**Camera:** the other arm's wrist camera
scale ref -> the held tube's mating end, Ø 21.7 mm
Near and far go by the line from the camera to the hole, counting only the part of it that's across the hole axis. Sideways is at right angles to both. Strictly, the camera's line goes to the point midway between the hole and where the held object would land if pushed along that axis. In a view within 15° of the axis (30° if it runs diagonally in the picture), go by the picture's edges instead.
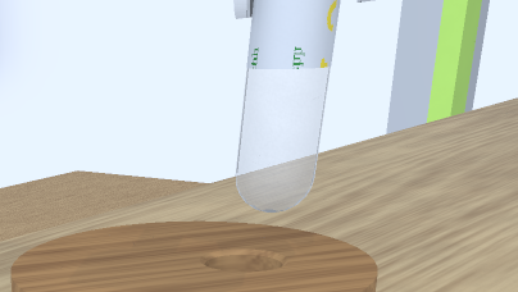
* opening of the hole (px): (243, 259)
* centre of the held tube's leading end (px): (269, 211)
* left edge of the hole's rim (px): (205, 259)
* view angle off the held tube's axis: 78°
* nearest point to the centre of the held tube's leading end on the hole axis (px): (246, 210)
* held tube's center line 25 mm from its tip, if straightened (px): (275, 125)
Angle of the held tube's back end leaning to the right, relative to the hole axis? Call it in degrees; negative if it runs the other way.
3
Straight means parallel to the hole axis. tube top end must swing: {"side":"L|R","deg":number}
{"side":"L","deg":3}
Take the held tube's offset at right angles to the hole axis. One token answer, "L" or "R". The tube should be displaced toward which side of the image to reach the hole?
L
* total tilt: 3°
